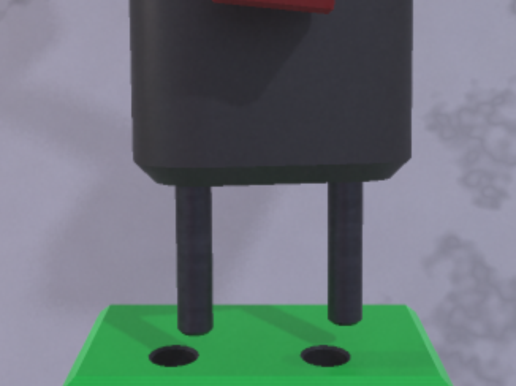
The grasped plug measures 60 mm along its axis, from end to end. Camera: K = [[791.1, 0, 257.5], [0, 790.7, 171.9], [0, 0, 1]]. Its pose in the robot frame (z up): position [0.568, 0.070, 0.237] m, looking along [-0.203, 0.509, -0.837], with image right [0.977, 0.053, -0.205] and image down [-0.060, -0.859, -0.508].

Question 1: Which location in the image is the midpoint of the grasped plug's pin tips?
(271, 326)
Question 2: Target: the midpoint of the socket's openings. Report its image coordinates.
(249, 355)
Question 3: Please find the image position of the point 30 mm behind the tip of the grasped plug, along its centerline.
(270, 84)
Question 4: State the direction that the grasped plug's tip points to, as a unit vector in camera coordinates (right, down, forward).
[0.01, 0.99, 0.10]
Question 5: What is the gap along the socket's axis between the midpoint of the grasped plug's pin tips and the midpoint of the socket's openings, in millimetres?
3.7 mm
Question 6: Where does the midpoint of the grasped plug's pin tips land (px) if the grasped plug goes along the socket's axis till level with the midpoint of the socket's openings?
(271, 354)
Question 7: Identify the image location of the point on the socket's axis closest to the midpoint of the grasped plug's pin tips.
(249, 327)
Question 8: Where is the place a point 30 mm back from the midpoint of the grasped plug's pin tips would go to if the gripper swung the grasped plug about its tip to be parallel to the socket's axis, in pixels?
(272, 86)
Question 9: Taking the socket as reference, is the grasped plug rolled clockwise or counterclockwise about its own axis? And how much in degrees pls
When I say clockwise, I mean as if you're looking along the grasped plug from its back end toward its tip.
Counterclockwise, 11.2°
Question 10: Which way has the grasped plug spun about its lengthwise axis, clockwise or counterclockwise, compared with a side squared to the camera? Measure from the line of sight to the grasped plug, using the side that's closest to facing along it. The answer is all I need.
Counterclockwise
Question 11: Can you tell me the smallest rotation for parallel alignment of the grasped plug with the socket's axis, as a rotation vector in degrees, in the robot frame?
[6, 1, -2]
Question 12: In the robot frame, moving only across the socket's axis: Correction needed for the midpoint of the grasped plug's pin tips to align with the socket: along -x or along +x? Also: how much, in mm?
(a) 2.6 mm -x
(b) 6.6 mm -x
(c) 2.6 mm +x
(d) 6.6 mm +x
a
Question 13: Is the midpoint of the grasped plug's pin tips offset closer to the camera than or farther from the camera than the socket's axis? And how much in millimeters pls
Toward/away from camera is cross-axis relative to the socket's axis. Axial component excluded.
Farther, 0.3 mm
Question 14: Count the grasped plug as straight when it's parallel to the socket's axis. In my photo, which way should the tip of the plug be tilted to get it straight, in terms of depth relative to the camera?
Away from the camera
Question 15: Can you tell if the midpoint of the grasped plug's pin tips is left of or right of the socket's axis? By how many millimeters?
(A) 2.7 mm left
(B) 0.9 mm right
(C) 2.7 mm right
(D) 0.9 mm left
C
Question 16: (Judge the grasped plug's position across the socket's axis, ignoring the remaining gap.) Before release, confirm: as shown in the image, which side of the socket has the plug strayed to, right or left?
Right
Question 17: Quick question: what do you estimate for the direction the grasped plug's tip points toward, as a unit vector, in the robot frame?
[-0.07, -0.80, -0.59]
